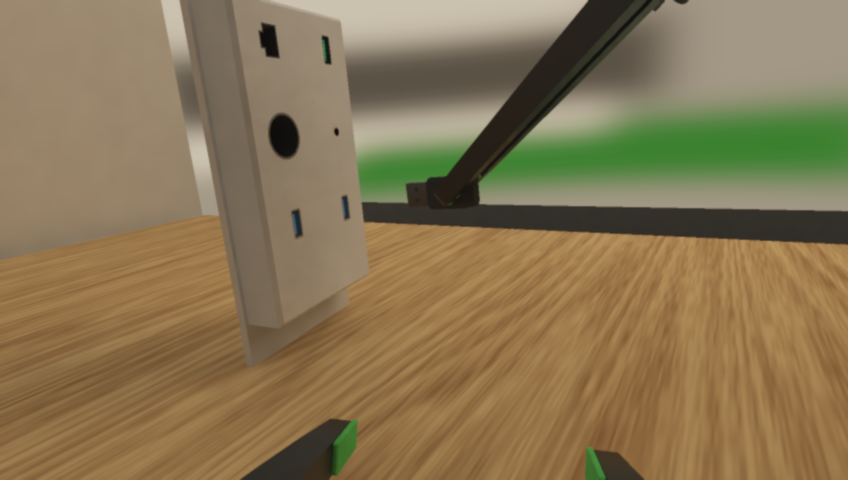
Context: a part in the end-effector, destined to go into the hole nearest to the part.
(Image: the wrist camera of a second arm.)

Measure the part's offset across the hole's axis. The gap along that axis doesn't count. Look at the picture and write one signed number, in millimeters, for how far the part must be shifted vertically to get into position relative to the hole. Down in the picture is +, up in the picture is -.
+6.4 mm
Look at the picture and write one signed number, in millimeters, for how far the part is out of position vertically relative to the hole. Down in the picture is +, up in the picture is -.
-6.4 mm
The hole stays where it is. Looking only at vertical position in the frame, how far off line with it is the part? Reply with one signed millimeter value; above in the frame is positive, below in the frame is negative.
+6.4 mm
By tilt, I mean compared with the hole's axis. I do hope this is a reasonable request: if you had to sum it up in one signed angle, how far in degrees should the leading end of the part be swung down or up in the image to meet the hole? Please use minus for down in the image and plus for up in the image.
+2°
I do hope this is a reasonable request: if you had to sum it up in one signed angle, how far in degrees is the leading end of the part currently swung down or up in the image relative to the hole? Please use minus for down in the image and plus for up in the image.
-2°
